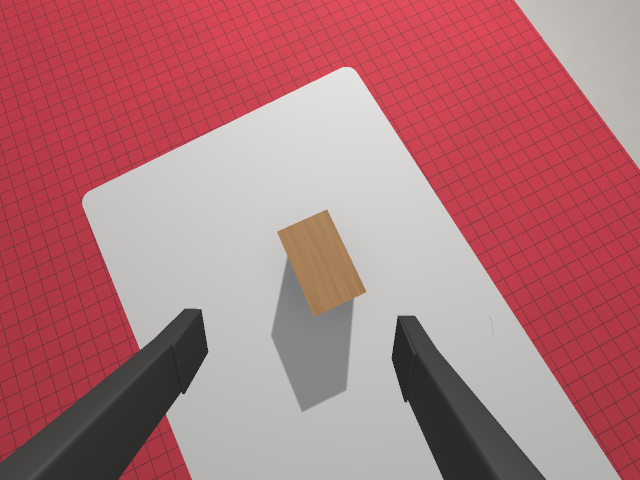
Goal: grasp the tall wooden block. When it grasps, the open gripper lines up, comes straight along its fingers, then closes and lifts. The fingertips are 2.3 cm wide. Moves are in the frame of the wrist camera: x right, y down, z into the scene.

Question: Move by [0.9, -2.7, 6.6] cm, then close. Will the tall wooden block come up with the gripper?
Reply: Yes

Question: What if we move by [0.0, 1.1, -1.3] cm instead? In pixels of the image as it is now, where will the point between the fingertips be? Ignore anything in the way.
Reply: [296, 375]

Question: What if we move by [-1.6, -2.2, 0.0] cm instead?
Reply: [261, 283]

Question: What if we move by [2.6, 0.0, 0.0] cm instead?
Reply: [357, 334]

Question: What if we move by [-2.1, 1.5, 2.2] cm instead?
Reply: [261, 348]
